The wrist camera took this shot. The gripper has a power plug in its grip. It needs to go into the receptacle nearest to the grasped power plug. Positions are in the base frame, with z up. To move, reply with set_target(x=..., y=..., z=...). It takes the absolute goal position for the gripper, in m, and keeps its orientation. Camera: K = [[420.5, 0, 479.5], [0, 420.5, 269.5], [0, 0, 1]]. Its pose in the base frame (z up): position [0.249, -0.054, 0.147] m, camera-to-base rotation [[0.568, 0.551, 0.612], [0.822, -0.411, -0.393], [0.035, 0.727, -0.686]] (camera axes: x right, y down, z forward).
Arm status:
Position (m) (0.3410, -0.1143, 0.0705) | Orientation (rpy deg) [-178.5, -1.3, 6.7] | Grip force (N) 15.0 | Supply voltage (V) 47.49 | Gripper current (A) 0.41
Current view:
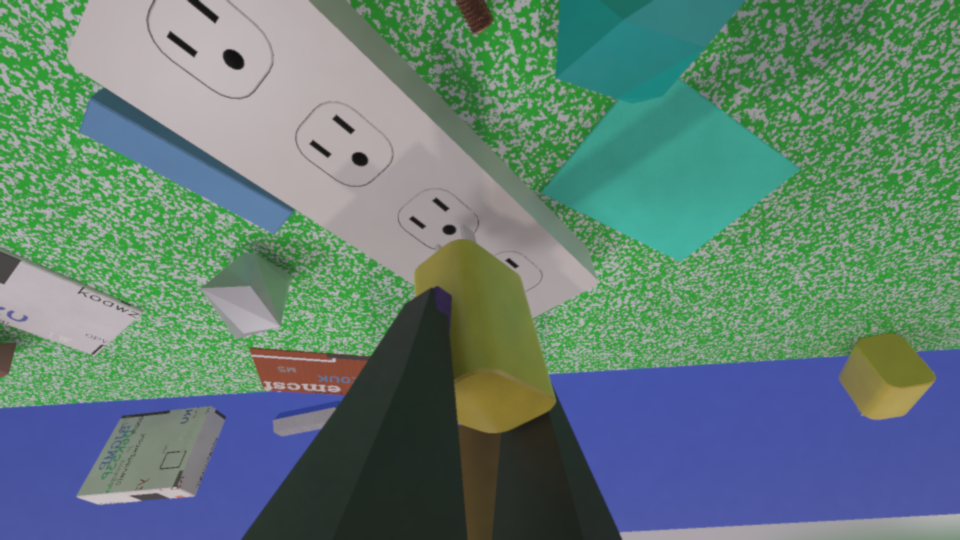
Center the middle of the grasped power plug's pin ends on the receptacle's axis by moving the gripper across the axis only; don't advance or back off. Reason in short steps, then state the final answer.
Now at (0.3410, -0.1143, 0.0705)
Move by (-0.0085, -0.0057, 0.0000)
x: 0.3410 - 0.0085 = 0.3325
y: -0.1143 - 0.0057 = -0.1200
z: 0.0705 + 0.0000 = 0.0705
So: set_target(x=0.3325, y=-0.1200, z=0.0705)
